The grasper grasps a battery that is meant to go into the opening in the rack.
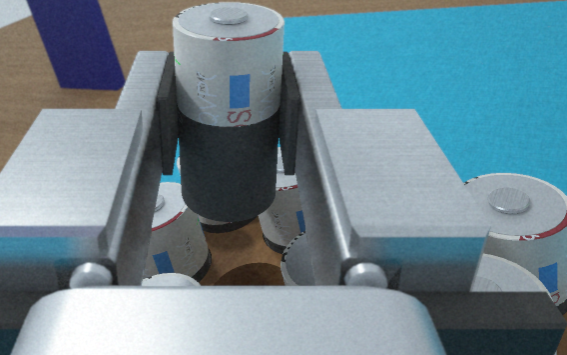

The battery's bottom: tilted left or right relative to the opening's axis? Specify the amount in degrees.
Left, 13 degrees

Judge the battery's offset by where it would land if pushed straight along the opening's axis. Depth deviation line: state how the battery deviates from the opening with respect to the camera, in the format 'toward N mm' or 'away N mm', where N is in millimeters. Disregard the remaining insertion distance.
away 3.1 mm

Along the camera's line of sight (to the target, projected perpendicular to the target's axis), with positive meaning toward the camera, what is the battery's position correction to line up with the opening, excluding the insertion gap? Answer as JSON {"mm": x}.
{"mm": 3.1}

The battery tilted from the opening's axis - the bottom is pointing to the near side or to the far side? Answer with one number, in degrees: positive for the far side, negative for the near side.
7

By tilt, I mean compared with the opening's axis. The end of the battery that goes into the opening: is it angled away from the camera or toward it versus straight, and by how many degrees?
Away from the camera, 7°
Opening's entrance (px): x=249, y=295
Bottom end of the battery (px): x=228, y=190
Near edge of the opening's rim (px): x=259, y=331
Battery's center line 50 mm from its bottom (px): x=228, y=18
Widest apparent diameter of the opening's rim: 91 px
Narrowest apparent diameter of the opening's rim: 68 px
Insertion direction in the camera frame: [0.24, 0.91, 0.35]
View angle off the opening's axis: 47 degrees
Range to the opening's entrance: 16.4 cm
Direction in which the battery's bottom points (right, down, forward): [0.00, 0.90, 0.44]

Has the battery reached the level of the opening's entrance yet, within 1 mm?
No
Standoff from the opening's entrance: 34.4 mm
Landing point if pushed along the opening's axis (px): x=256, y=285
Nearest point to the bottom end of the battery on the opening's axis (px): x=221, y=199
